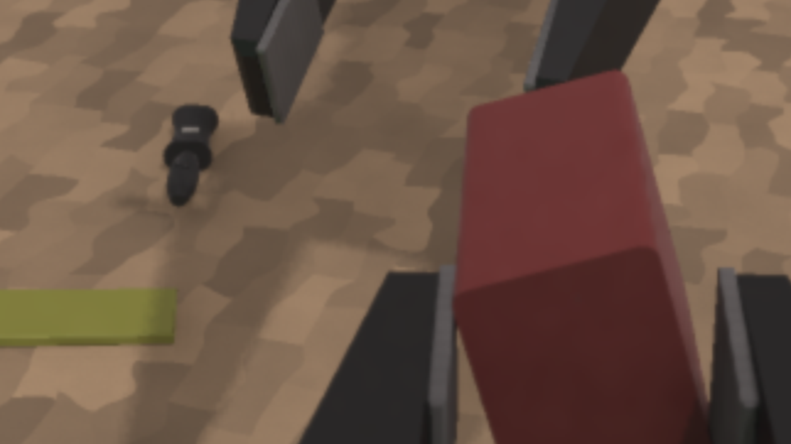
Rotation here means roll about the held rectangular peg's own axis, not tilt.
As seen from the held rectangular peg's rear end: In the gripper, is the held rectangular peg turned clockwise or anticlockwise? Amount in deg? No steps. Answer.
anticlockwise, 16°
